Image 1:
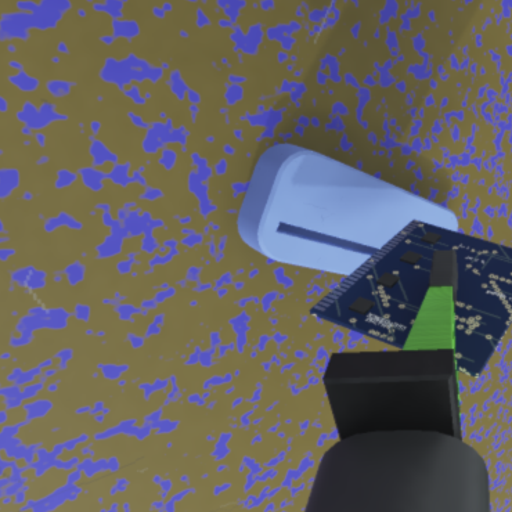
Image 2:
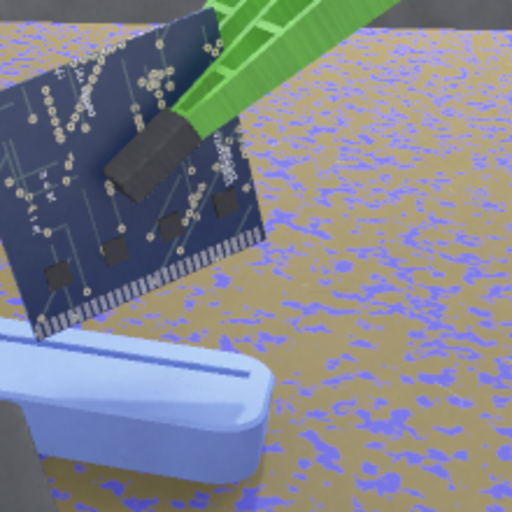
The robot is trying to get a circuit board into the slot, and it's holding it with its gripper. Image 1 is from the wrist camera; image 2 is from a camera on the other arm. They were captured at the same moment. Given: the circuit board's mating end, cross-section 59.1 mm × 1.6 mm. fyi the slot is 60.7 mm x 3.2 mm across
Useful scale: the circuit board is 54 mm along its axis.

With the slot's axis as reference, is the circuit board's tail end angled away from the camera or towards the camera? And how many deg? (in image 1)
18° away
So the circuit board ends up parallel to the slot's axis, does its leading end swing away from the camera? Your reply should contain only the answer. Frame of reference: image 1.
yes
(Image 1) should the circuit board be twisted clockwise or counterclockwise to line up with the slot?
clockwise
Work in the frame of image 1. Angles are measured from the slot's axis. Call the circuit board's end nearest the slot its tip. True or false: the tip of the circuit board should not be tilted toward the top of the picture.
False
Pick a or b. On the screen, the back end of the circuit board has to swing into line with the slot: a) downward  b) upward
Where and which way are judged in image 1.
a
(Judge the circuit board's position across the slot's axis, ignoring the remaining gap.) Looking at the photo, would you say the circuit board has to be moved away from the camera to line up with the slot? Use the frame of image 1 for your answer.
Yes
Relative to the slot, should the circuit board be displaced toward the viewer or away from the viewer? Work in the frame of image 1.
Away from the viewer
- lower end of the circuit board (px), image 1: [368, 260]
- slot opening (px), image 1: [352, 246]
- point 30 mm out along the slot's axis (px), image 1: [407, 272]
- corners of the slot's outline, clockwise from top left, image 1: [280, 221], [410, 257], [407, 264], [276, 231]
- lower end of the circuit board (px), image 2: [153, 289]
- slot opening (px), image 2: [120, 355]
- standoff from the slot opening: 1.73 cm
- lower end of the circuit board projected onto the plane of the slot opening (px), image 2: [147, 357]
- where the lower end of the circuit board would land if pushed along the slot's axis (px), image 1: [337, 245]
